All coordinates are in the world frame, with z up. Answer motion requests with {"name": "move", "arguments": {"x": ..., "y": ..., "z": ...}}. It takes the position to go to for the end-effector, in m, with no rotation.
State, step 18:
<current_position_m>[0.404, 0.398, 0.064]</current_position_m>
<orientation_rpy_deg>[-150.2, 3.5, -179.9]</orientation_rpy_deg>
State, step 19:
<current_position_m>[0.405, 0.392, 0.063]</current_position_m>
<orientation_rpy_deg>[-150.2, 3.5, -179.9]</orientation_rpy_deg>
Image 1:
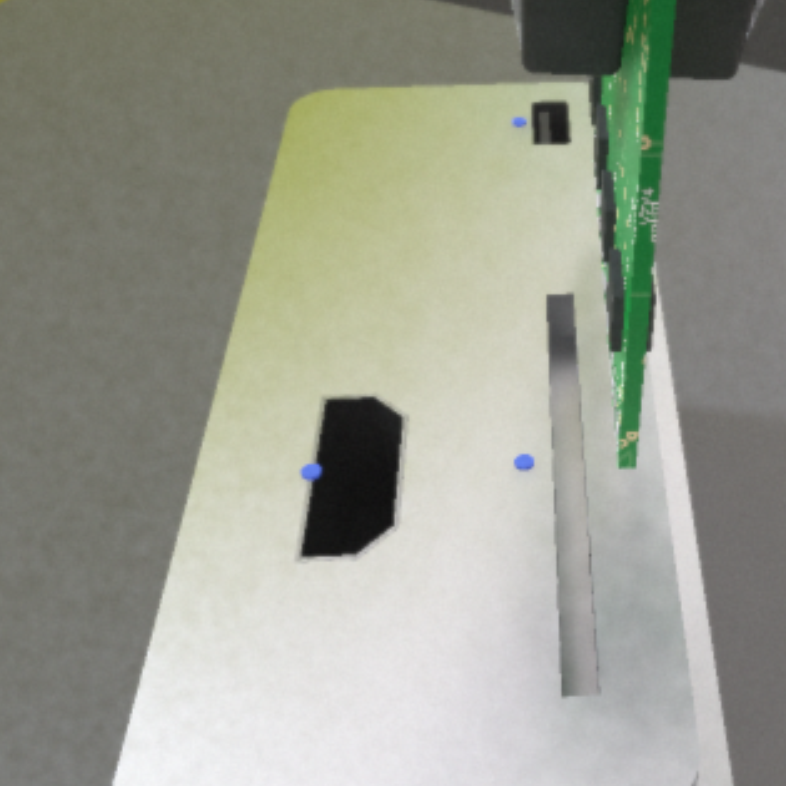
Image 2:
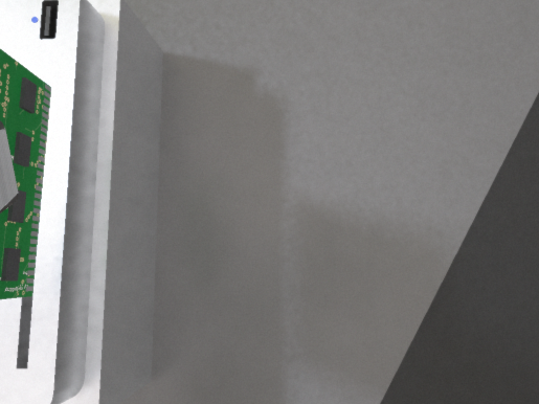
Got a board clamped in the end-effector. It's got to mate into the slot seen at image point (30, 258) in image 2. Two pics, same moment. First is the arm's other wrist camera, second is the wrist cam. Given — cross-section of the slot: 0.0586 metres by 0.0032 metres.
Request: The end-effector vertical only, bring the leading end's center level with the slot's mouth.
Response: {"name": "move", "arguments": {"x": 0.405, "y": 0.392, "z": 0.056}}
